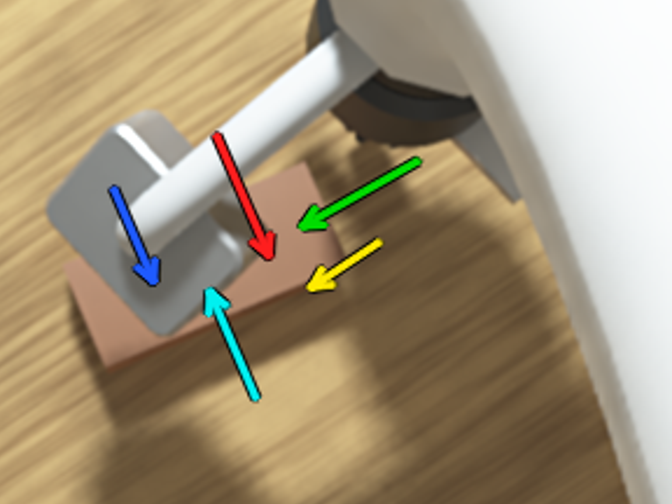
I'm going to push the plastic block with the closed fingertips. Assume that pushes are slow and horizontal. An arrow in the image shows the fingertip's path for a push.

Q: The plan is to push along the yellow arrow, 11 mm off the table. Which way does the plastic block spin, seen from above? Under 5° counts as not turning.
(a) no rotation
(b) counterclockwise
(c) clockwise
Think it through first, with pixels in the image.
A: The push goes from (378, 242) to (311, 287).
In the image, it goes mostly left.
The center of mass is at (204, 270).
The push's line passes below the center of mass.
Pushing left, below the center of mass, turns it clockwise.
Answer: c
